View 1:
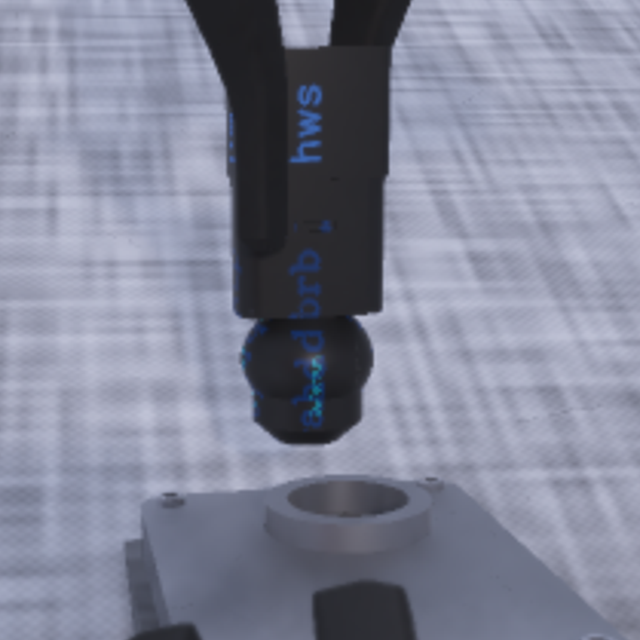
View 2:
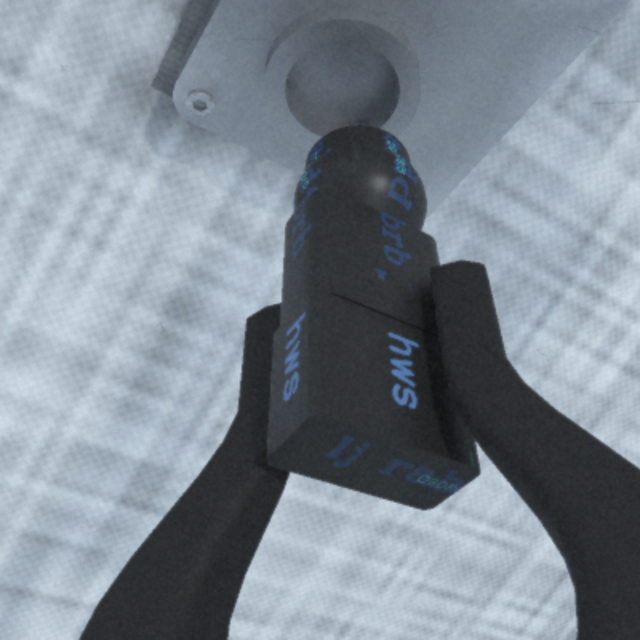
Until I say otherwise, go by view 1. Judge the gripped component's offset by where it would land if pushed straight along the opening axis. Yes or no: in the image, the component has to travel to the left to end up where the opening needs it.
No
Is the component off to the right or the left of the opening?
It's off to the left.
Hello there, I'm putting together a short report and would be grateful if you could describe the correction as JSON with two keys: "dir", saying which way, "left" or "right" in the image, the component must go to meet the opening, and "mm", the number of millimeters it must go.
{"dir": "right", "mm": 7.0}
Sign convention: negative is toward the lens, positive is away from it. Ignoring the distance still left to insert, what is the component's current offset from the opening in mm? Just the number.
3.4
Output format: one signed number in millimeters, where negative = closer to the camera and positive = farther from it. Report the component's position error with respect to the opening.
3.4
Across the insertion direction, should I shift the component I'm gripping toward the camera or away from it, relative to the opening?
I should shift it toward the camera.
